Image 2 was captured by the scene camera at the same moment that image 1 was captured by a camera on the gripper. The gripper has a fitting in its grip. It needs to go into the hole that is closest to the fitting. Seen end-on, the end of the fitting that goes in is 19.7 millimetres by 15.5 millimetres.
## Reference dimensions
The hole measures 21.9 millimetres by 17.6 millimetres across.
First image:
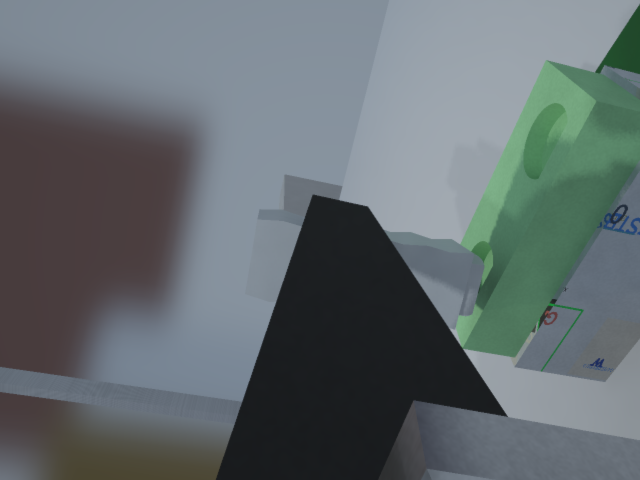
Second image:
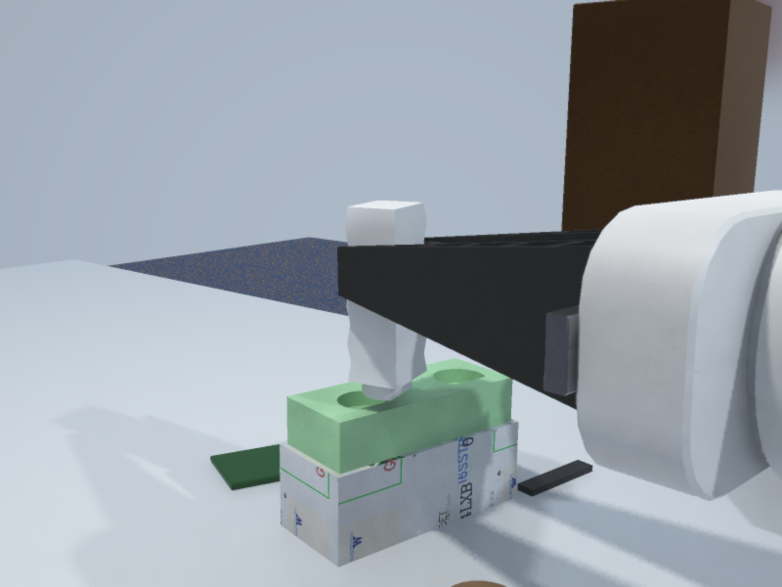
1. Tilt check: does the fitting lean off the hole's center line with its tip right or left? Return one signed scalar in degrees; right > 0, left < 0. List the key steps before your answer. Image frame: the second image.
Tip at (388, 391)
50 mm back along its center line: (386, 259)
If it were straight, that would be at (389, 258)
The difference has a component of 3.0 px left
At about 2.79 px/mm, that's 3.0 / 2.79 = 1.1 mm
Its back end leans asin(1.1 / 50) = 1° that way, so its tip points right
=> 1
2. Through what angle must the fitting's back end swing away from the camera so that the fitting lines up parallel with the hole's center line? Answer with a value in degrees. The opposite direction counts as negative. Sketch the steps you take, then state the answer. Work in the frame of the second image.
Tip at (388, 391)
50 mm back along its center line: (386, 259)
If it were straight, that would be at (389, 258)
The difference has a component of 0.4 px towards the camera
At about 0.46 px/mm, that's 0.4 / 0.46 = 0.9 mm
Its back end leans asin(0.9 / 50) = 1° that way, so its tip points away from the camera
=> 1
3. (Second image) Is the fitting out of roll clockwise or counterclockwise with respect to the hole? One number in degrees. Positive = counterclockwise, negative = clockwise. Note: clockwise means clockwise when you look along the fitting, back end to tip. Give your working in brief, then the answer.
Across its tip, its midline runs from (371, 388) to (406, 395)
Matched to the hole, that would run from (376, 386) to (401, 397)
So it's rolled about 23° counterclockwise
=> 23
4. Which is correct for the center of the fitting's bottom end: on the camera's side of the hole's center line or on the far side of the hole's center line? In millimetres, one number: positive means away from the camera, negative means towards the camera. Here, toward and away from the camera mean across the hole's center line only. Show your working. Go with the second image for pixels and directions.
The second image: tip at (388, 391), hole at (365, 399)
The first image: tip at (472, 285), hole at (477, 272)
Let g be the gap along the axis, d the offset away from the second image's camera, and s the offset to the right in the second image
s ≈ 8.6 mm
In the second image it looks 2.9 mm out along the axis: 0.94 g + 0.33 d = 2.9
In the first image it looks 4.2 mm across the axis (down is positive): -0.95 d - 0.31 s = 4.2
Solving: g = 5.6 mm, d = -7.2 mm
=> -7.2
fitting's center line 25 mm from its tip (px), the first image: (395, 273)
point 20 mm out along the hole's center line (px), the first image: (420, 262)
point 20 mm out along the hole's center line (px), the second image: (365, 349)
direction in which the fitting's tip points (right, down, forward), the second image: [0.01, 0.98, 0.22]
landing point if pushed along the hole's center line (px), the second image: (388, 406)
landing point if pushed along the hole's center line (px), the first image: (488, 288)
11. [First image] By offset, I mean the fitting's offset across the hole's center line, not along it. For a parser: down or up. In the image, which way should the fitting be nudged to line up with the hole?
up
